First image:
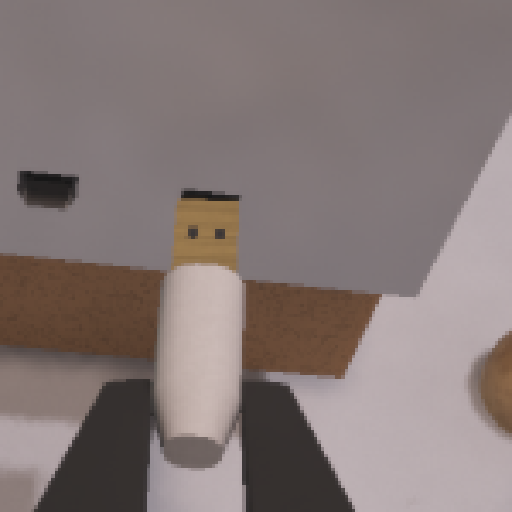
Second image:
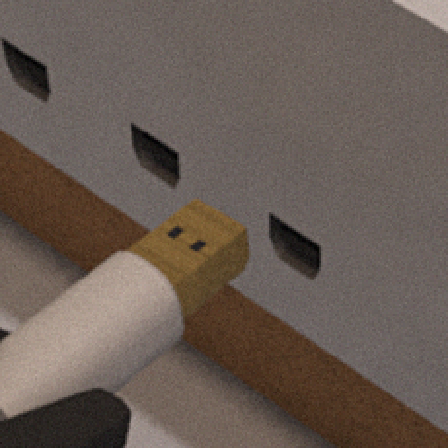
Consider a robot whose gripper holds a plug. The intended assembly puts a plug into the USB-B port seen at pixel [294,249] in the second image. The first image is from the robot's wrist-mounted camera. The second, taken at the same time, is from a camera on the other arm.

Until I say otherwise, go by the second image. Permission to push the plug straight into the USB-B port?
No. Tilt the plug's back end 2° down in the image, pivoting on its tip. Roll it 8° clockwise, as seen from its back end. Move the plug 7 mm down in the image and 9 mm away from the camera. Then push it straight in.

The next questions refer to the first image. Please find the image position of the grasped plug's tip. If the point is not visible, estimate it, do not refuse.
(208, 217)

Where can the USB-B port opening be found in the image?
(207, 209)

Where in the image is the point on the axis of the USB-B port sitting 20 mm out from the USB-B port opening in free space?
(204, 324)

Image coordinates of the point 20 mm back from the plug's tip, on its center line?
(199, 343)

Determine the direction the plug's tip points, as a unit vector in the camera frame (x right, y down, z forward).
[0.05, -0.79, 0.61]

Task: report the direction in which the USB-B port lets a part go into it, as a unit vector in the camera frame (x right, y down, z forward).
[0.03, -0.81, 0.59]

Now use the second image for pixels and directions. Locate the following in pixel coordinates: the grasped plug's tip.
(225, 234)

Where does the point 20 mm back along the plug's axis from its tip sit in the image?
(98, 336)

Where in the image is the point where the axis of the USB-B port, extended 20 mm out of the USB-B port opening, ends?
(184, 348)

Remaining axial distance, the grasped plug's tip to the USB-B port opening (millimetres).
11 mm

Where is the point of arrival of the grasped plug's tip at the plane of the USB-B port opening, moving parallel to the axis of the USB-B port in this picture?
(286, 182)

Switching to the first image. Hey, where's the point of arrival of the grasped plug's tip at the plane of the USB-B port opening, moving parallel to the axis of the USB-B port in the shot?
(209, 156)
